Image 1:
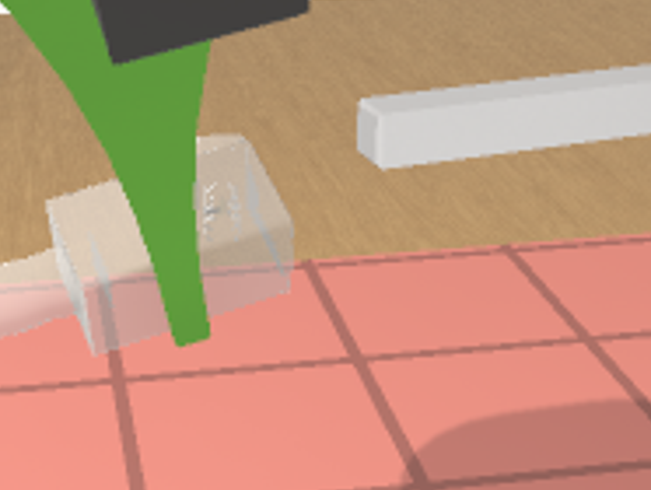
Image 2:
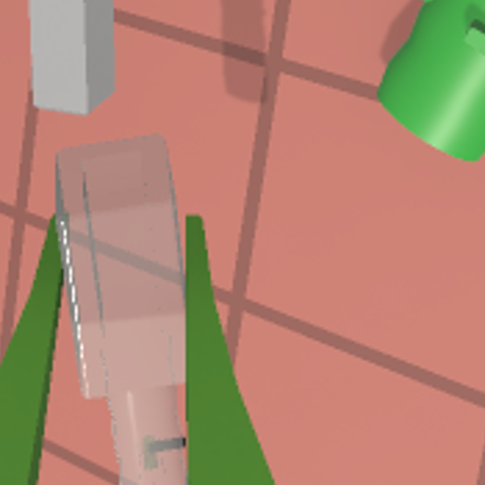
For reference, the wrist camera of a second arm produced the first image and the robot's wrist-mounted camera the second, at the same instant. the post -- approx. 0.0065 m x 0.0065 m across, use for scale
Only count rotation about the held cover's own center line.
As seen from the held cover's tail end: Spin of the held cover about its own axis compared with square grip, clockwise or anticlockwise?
Clockwise
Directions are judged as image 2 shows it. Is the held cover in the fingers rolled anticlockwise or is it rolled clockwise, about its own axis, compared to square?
Anticlockwise
